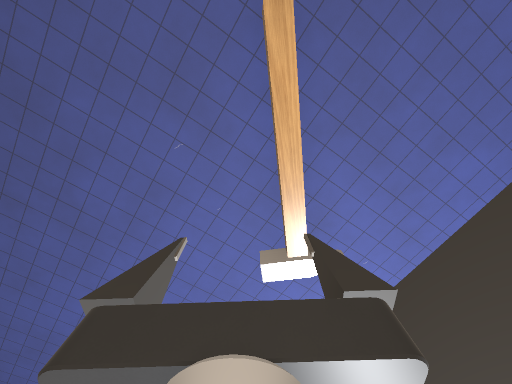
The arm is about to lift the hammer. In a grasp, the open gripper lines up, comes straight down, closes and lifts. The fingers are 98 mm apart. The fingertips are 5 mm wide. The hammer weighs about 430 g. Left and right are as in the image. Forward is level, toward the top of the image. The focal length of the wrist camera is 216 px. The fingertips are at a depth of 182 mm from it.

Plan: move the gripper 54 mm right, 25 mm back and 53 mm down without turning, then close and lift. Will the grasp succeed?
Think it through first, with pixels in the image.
Open fingertips: (252, 231) and (340, 228)
Their height above the table: 9 mm
Way in: clear.
The fingers overlap it by 10 mm from their tips.
Width at the pads: 22 mm
Once gripped, the pads press on it about 5° from head-on.
Weight: about 430 g
Center of mass: (293, 249), 23 mm horizontally from the middle of where it's gripped
The pads can hold that.
Answer: Yes.

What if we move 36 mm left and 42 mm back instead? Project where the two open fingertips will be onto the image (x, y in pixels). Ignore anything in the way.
(153, 279) and (261, 275)

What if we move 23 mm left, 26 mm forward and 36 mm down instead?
(171, 195) and (273, 191)
